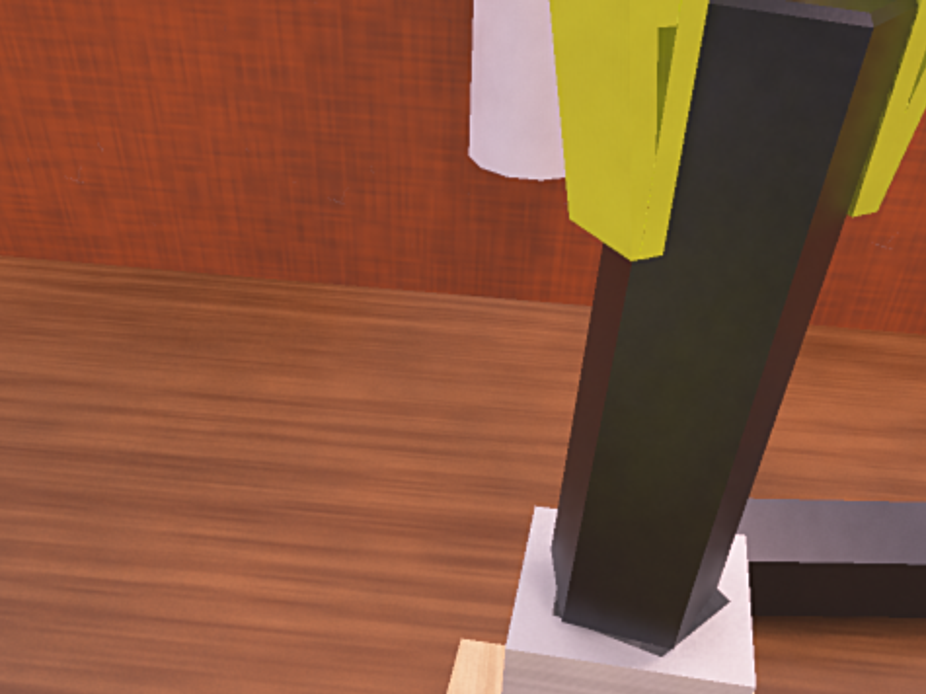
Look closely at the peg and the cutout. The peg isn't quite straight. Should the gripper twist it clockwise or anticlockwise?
clockwise
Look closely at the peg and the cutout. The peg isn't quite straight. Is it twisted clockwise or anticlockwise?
anticlockwise
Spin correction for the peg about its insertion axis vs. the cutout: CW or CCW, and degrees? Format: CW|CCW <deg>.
CW 12
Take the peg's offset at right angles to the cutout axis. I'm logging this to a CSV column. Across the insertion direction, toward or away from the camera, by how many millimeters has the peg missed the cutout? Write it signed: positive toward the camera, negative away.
1.8
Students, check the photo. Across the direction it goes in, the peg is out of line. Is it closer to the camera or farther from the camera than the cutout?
Closer
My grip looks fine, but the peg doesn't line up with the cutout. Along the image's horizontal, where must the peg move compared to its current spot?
To the right of it.
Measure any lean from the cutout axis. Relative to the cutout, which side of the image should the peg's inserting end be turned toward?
Right
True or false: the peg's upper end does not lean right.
false
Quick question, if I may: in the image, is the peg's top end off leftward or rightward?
It is off 2° rightward.
